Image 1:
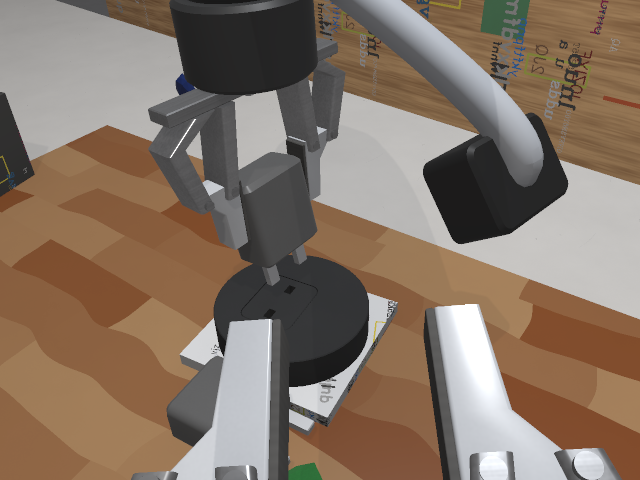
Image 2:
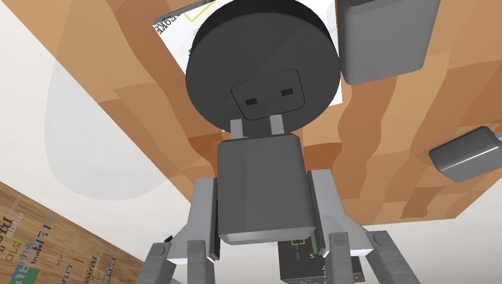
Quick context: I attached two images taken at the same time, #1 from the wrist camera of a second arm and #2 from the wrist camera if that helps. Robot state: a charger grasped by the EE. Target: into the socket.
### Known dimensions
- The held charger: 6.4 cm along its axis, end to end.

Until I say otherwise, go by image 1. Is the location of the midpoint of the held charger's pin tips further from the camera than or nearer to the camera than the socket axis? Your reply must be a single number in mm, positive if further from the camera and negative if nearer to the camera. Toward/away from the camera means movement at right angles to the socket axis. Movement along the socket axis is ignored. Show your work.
Image 1: tip at [287, 271], socket at [279, 301]
Image 2: tip at [255, 118], socket at [268, 97]
Let g be the gap along the axis, d the offset away from image 1's camera, and s the offset to the right in image 1
s ≈ 5.8 mm
In image 1 it looks 15.9 mm out along the axis: 0.74 g + 0.68 d - 0.01 s = 15.9
In image 2 it looks -8.3 mm across the axis (right is positive): -0.7 d - 0.72 s = -8.3
Solving: g = 16.2 mm, d = 5.9 mm
Final answer: +5.9
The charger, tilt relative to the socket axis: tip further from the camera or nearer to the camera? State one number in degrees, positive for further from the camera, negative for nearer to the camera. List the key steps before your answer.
Tip at [287, 271]
50 mm back along its center line: [265, 192]
If it were straight, that would be at [281, 196]
The difference has a component of 6.3 px further from the camera
At about 1.05 px/mm, that's 6.3 / 1.05 = 6.0 mm
Its rear end leans asin(6.0 / 50) = 7° that way, so its tip points nearer to the camera
Final answer: -7
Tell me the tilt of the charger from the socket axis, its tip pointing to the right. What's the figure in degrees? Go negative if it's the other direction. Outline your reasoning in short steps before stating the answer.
Tip at [287, 271]
50 mm back along its center line: [265, 192]
If it were straight, that would be at [281, 196]
The difference has a component of 16.6 px to the left
At about 1.96 px/mm, that's 16.6 / 1.96 = 8.5 mm
Its rear end leans asin(8.5 / 50) = 10° that way, so its tip points to the right
Final answer: +10
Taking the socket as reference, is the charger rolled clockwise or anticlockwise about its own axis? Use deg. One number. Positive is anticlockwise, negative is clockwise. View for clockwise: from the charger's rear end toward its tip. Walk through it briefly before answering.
Across its tip, its midline runs from [270, 285] to [304, 258]
Matched to the socket, that would run from [274, 286] to [300, 257]
So it's rolled about 13° clockwise
Final answer: -13
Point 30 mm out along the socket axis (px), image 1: [276, 260]
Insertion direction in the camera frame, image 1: [0.03, 0.80, 0.60]
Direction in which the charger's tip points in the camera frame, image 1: [0.21, 0.84, 0.50]
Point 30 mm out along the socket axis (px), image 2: [272, 135]
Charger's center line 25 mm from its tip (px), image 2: [259, 159]
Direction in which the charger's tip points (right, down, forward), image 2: [-0.07, -0.89, 0.45]
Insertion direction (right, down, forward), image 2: [-0.01, -0.79, 0.62]
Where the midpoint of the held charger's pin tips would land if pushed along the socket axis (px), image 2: [255, 98]
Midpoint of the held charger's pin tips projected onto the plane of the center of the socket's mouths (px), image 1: [289, 293]
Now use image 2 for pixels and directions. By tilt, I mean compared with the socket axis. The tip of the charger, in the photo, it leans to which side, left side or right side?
left
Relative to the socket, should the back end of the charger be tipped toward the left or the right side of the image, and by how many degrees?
Toward the left side, 3 degrees
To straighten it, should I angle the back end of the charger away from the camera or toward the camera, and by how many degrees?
Toward the camera, 12 degrees
